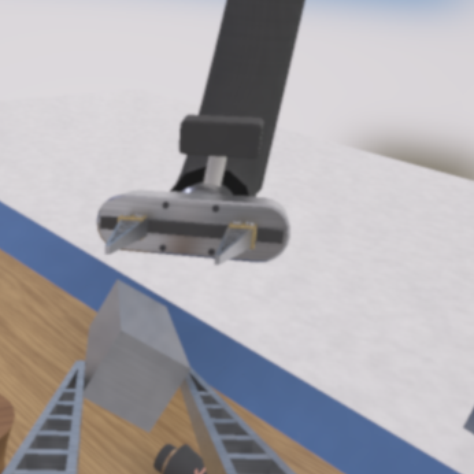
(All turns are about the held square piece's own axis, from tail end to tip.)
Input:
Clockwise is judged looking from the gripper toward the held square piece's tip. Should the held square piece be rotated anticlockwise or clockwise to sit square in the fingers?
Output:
Anticlockwise
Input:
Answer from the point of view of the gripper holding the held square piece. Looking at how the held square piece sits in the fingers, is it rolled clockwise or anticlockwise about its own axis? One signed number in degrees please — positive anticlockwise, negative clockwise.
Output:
-28.5
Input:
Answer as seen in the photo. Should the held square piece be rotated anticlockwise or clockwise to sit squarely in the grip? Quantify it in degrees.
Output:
Anticlockwise, 28.5°
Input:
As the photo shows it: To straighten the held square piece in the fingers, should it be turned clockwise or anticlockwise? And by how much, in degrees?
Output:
Anticlockwise, 28.5°
